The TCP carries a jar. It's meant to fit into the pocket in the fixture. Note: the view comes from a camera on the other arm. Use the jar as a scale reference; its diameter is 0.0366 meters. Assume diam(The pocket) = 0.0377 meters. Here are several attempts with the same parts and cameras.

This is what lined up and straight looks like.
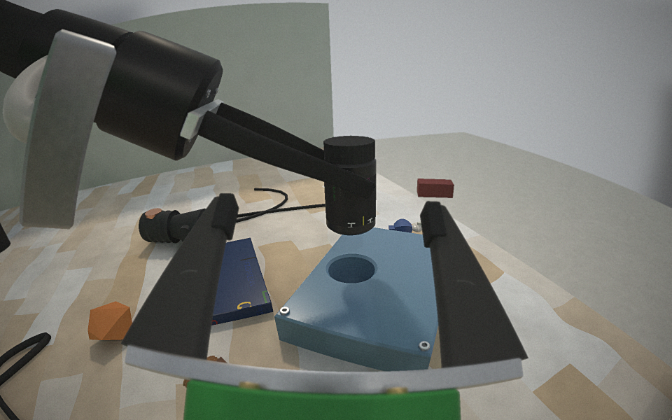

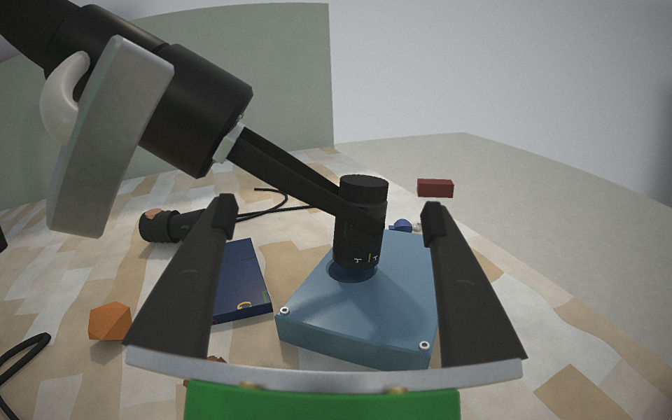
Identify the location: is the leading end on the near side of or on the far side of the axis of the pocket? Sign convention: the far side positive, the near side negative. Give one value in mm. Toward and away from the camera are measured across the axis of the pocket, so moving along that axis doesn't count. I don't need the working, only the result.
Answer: -4.1
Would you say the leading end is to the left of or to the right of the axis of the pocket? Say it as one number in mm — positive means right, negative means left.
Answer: 3.0
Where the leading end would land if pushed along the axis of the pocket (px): [355, 270]

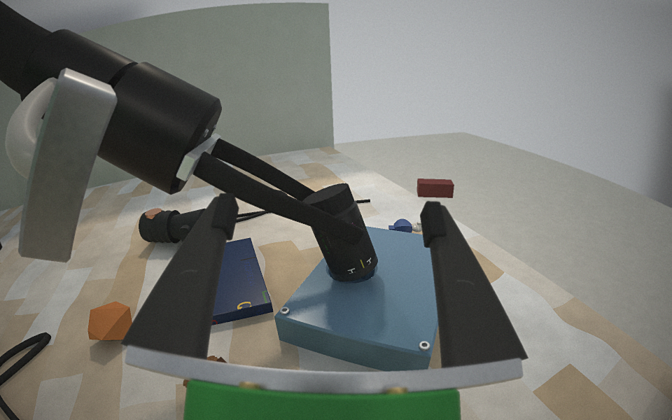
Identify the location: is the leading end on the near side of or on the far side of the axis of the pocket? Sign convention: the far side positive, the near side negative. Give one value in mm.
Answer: -12.0
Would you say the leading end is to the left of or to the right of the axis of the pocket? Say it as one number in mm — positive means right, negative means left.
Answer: 3.3
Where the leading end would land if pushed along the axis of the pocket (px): [355, 276]

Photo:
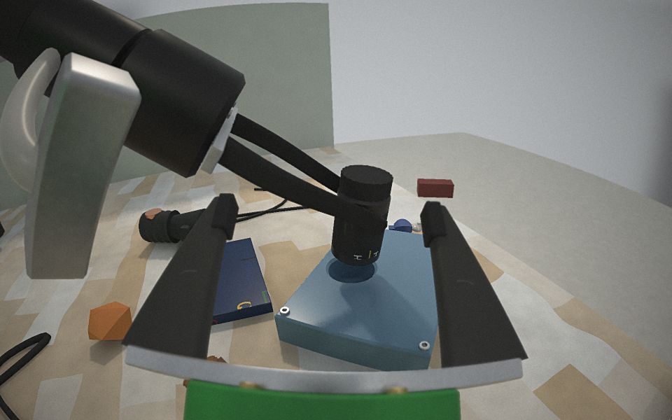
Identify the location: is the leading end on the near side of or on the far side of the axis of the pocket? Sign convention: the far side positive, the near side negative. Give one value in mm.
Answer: -8.2
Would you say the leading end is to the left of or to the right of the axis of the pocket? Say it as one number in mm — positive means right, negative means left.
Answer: 2.8
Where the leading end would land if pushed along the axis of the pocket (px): [355, 273]

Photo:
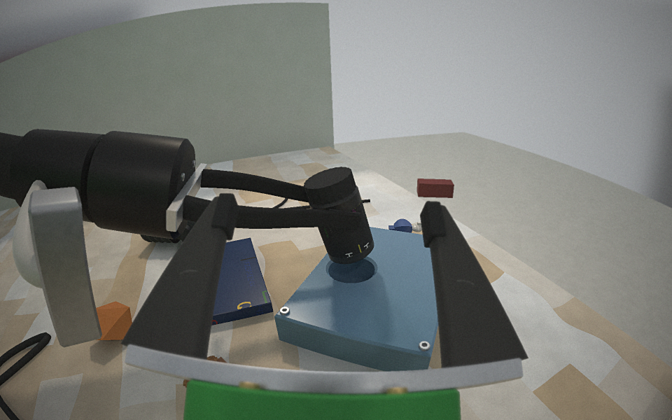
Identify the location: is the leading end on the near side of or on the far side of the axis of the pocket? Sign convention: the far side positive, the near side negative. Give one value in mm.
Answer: -0.1
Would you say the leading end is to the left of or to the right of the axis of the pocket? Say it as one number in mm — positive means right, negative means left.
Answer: 0.4
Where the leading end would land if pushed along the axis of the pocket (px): [352, 267]

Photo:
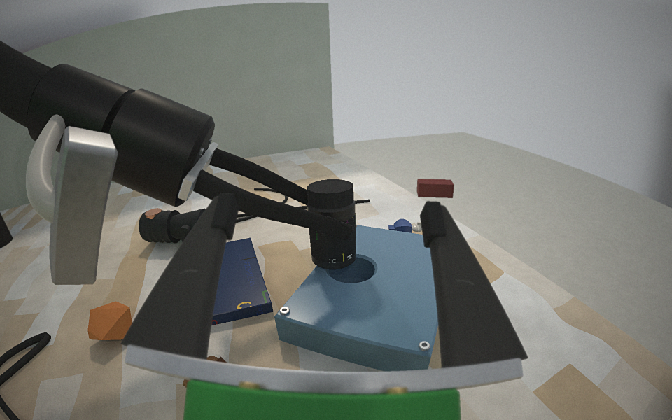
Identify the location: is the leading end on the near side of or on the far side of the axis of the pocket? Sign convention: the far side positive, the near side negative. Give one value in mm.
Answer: 9.9
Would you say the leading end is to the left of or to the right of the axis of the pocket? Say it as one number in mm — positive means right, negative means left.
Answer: -14.1
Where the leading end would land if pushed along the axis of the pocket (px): [334, 261]

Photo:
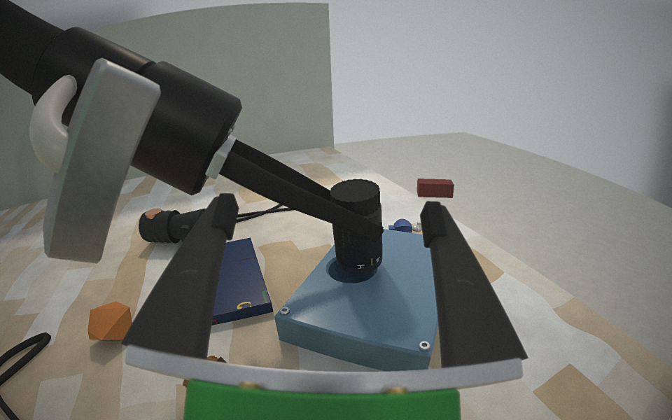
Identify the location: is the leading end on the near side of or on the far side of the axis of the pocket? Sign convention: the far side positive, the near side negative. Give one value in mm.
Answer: 1.9
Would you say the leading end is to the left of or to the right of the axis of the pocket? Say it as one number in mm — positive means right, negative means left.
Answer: 6.4
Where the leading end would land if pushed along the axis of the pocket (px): [359, 266]
